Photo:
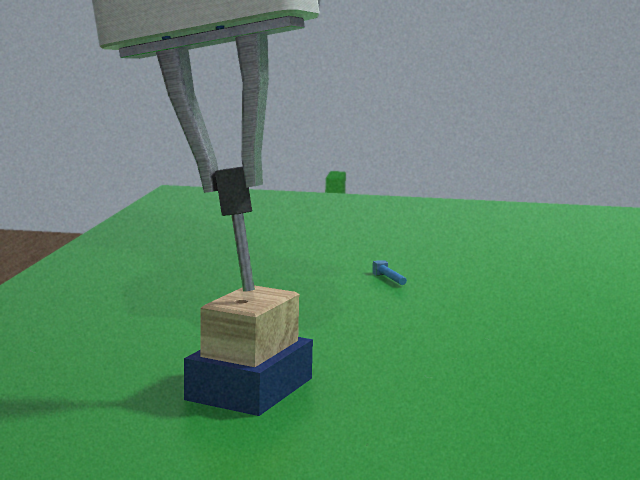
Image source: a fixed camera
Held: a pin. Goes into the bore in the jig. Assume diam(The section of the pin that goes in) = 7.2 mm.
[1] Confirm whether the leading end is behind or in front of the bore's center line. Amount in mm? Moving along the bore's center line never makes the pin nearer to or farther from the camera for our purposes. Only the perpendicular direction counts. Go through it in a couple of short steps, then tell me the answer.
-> Leading end at (248, 290), bore at (241, 301)
Gap along the axis ≈ 7.5 mm
Pushed straight in, it lands at (248, 302)
Its miss has a component of 0.8 px toward the viewer
Scale that way ≈ 0.47 px/mm
Offset = 0.8 / 0.47 = 1.7 mm
So: 1.7 mm in front
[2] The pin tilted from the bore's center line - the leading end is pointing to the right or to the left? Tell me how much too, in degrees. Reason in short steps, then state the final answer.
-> Leading end at (248, 290)
50 mm back along its center line: (236, 207)
If it were straight, that would be at (250, 207)
The difference has a component of 14.0 px to the left
At about 1.71 px/mm, that's 14.0 / 1.71 = 8.2 mm
Its back end leans asin(8.2 / 50) = 9° that way, so its leading end points to the right
So: 9° right
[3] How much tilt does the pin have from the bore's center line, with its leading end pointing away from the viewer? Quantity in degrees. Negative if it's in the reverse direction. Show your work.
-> If it were straight, the pin would be seen about 75° from end-on
It's seen about 82° from end-on
Its back end leans 82 - 75 = 7° away from the viewer, so its leading end points toward the viewer
So: -7
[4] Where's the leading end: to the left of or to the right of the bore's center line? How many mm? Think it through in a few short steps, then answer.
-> Leading end at (248, 290), bore at (241, 301)
Gap along the axis ≈ 7.5 mm
Pushed straight in, it lands at (248, 302)
Its miss has a component of 7.6 px to the right
Scale that way ≈ 1.68 px/mm
Offset = 7.6 / 1.68 = 4.5 mm
So: 4.5 mm right
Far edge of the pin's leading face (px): (249, 289)
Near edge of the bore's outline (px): (241, 303)
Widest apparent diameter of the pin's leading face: 12 px
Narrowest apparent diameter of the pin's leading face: 2 px
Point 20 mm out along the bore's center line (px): (241, 269)
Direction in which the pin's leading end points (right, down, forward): [0.14, 0.98, 0.11]
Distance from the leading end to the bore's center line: 4.8 mm
